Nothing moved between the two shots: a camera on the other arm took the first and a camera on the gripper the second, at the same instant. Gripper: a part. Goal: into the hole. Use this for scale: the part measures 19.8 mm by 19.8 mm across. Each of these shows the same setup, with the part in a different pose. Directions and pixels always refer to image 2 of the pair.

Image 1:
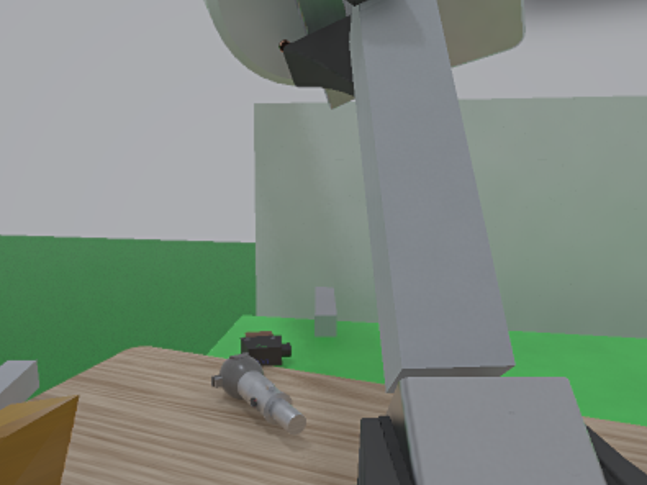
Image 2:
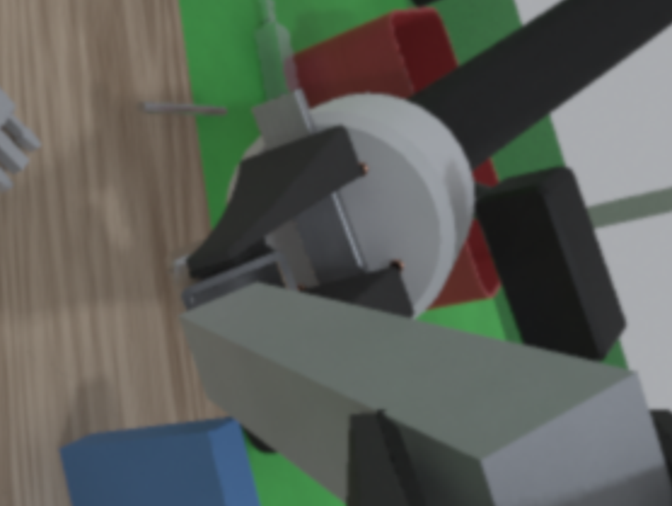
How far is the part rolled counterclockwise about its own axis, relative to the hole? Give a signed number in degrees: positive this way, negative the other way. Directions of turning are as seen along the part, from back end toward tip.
-2
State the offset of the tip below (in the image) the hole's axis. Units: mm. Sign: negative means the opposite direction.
2.1
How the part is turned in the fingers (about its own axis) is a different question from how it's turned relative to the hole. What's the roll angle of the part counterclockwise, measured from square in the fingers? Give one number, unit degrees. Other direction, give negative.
19
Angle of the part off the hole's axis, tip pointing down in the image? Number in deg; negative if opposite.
3
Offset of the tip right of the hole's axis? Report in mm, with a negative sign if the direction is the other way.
-5.5
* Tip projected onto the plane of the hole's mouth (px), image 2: (227, 330)

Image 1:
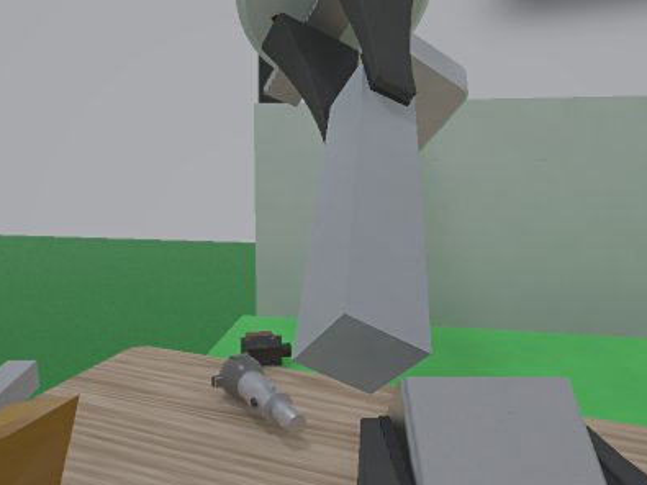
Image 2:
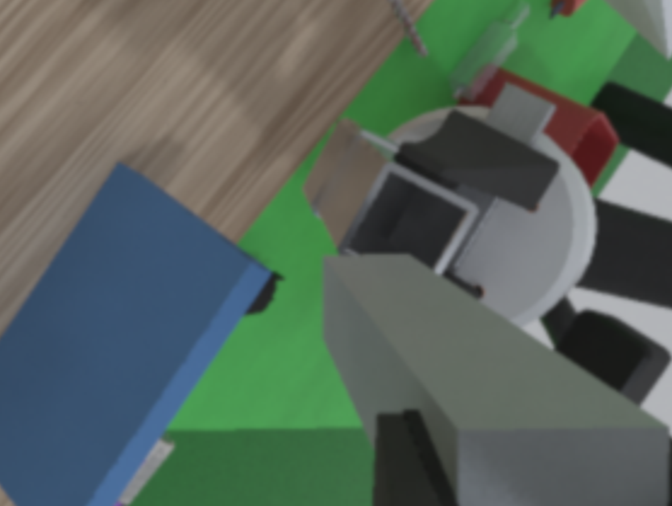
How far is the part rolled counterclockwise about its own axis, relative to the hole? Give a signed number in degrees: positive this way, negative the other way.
28
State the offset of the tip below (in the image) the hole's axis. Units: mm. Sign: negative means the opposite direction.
11.9
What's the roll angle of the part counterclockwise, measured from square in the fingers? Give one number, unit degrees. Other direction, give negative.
0
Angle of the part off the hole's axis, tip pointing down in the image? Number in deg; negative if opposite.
9
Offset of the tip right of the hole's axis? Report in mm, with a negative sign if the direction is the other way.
-12.3
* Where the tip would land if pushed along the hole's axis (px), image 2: (355, 277)

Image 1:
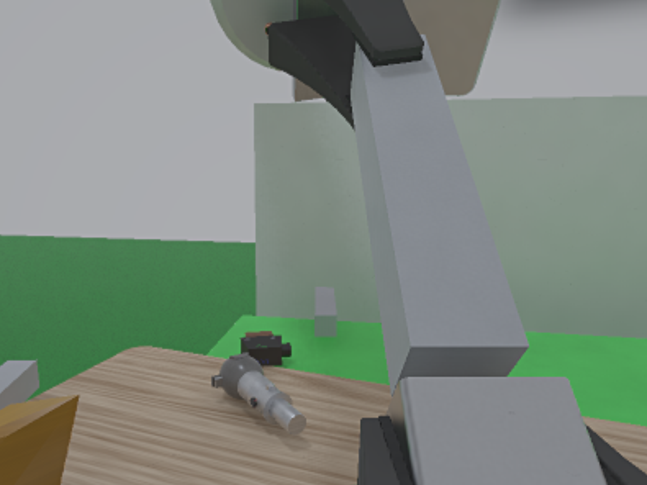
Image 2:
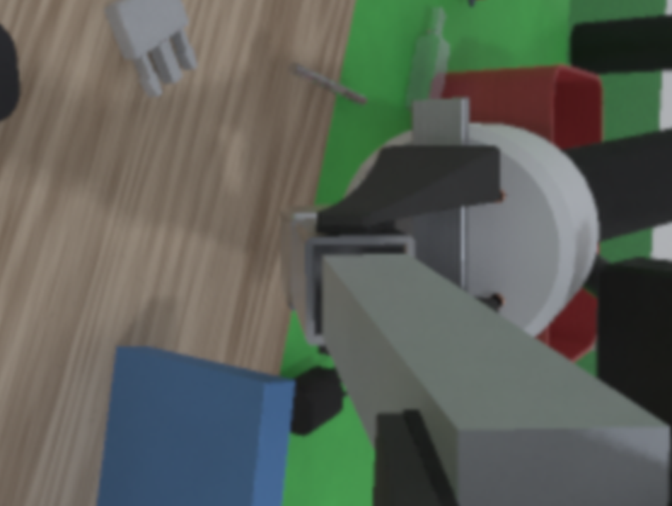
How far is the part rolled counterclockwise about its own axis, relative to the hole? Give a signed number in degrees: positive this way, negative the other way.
0
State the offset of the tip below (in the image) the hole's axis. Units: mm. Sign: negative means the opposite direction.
0.0
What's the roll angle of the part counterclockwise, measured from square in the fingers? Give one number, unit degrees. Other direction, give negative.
0
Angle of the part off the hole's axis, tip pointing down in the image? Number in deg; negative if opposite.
0
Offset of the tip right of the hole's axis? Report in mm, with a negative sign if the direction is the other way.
0.0
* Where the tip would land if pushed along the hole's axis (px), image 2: (360, 290)

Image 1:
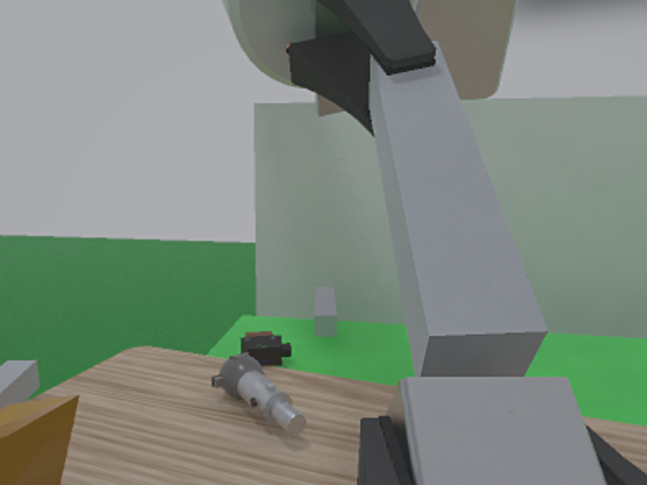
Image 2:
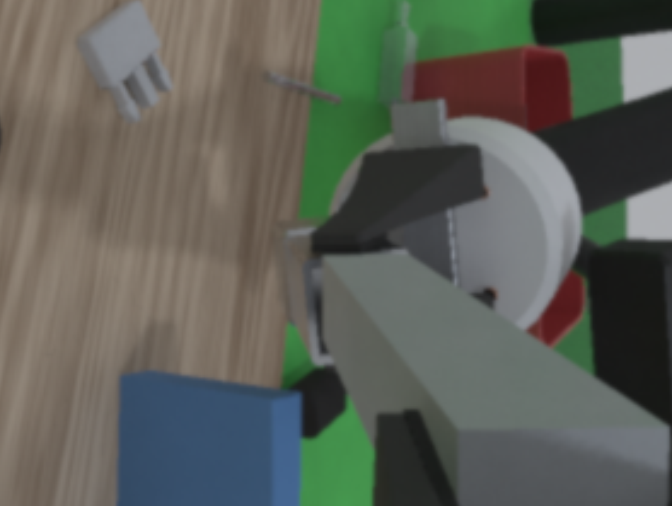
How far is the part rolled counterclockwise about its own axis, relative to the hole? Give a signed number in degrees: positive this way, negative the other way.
-5
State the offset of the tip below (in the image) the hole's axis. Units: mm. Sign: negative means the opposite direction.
-4.7
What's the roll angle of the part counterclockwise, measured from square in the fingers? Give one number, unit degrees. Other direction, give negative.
0
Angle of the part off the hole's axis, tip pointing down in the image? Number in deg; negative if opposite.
0
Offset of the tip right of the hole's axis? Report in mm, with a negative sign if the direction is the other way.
-0.9
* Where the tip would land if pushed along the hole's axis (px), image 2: (357, 288)
